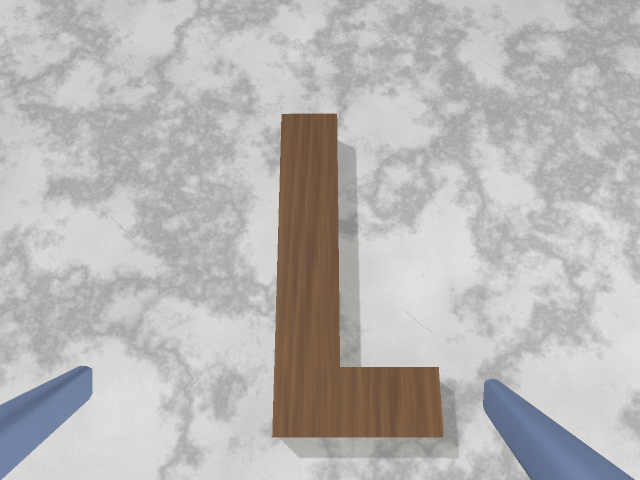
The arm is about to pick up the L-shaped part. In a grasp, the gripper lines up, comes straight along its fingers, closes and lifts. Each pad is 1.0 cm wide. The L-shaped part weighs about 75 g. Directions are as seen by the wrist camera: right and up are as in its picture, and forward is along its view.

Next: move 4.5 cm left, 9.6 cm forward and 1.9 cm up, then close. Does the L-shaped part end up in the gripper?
No
